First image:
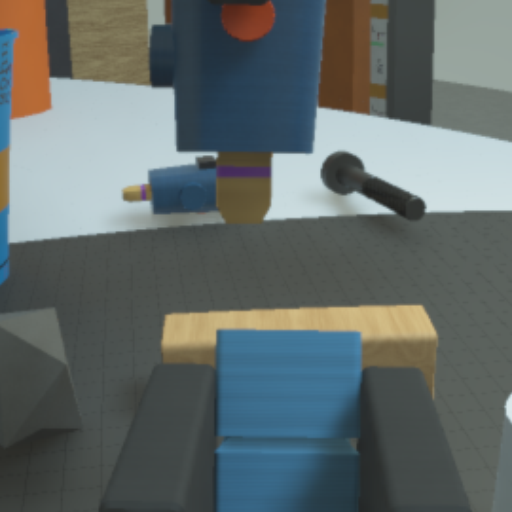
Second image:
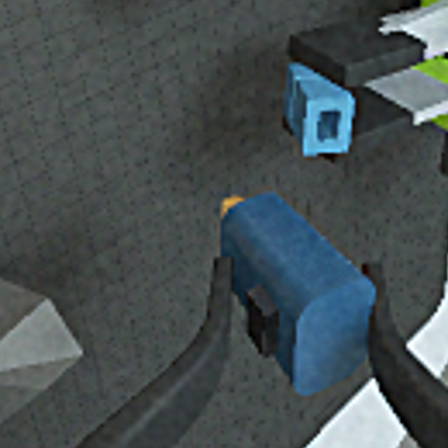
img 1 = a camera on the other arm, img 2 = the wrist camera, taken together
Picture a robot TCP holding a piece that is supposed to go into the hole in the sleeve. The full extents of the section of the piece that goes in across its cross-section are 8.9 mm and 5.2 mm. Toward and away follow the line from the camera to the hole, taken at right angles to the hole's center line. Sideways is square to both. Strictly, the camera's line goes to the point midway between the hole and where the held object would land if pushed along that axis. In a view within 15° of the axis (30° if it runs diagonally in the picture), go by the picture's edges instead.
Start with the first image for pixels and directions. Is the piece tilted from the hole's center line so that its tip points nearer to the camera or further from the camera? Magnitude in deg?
Further, 17°

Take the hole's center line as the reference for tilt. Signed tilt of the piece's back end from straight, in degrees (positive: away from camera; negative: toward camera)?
-17°

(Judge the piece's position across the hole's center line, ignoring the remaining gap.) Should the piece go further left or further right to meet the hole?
right

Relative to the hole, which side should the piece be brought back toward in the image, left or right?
Right

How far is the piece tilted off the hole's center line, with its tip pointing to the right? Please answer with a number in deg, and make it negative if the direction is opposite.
0

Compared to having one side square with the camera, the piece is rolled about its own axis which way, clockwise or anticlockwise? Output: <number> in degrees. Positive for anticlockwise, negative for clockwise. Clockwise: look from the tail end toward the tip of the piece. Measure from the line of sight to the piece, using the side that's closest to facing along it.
0

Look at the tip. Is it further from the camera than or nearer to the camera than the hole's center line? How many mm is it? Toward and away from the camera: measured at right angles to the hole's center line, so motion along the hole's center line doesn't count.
Further, 32.4 mm

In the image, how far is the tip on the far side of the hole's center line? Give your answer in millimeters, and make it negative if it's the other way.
+32.4

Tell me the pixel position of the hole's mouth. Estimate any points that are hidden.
x=288, y=335

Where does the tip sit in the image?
x=243, y=222

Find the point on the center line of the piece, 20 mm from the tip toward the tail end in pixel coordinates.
x=245, y=101

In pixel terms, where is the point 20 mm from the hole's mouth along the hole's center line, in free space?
x=291, y=182

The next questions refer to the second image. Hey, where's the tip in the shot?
x=228, y=208

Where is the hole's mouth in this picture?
x=328, y=126

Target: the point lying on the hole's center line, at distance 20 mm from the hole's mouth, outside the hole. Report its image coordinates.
x=351, y=167

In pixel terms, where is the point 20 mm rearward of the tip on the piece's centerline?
x=269, y=257

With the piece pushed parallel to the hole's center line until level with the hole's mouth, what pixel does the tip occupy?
x=213, y=158

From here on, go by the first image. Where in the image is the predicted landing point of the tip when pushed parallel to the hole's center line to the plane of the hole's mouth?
x=240, y=356
